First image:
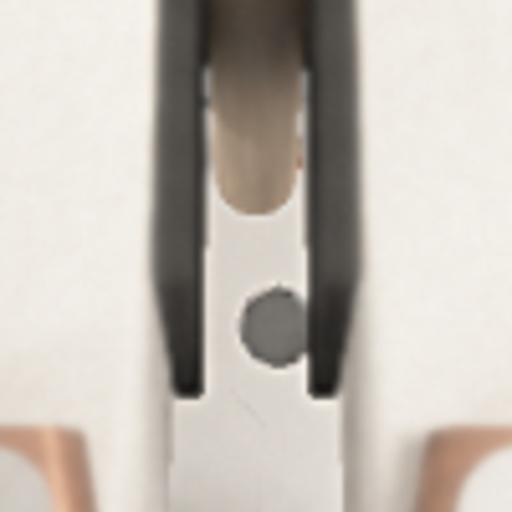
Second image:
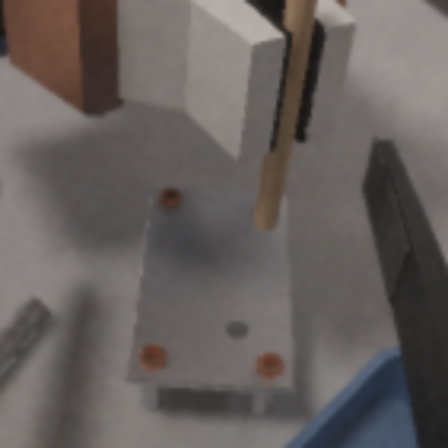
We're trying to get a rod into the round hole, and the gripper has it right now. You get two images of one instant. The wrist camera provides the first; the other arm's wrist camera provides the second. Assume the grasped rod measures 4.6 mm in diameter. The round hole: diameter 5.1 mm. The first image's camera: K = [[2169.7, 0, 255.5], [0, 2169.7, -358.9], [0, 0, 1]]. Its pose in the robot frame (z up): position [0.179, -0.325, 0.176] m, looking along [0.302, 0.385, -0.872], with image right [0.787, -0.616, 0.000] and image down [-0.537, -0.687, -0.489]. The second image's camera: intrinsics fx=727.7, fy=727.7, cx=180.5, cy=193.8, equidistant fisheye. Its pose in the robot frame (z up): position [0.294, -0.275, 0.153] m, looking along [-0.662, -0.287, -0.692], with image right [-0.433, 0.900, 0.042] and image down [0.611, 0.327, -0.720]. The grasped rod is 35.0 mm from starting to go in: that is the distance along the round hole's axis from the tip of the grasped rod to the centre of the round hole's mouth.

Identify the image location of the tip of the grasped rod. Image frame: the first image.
[256, 175]
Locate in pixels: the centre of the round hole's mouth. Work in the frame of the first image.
[278, 326]
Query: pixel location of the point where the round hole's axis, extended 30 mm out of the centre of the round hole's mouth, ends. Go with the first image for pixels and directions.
[283, 215]
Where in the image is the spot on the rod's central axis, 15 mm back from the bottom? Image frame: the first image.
[256, 92]
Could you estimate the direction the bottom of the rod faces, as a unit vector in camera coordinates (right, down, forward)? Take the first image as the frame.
[0.00, 0.49, 0.87]
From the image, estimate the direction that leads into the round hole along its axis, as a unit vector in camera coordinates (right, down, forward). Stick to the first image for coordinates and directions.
[0.00, 0.49, 0.87]
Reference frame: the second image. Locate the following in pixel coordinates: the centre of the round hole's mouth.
[237, 328]
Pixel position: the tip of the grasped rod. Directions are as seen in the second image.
[265, 222]
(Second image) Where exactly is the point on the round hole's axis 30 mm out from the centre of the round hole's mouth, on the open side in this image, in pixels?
[252, 238]
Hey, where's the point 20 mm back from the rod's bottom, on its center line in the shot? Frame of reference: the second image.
[279, 140]
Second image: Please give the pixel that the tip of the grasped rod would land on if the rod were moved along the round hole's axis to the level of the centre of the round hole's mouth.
[245, 329]
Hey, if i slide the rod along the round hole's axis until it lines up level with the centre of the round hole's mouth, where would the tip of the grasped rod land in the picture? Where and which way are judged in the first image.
[256, 312]
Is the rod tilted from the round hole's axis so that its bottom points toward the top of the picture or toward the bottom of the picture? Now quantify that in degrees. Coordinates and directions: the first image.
0.0 degrees
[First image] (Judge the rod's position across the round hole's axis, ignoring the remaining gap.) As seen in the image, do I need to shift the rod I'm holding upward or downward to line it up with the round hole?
downward
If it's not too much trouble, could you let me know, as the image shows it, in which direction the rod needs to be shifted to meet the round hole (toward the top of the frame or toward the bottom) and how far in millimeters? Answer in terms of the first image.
Toward the bottom of the frame, 1.0 mm
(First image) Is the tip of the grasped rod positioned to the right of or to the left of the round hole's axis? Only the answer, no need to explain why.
Left
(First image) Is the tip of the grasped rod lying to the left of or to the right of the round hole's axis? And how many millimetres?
1.6 mm left
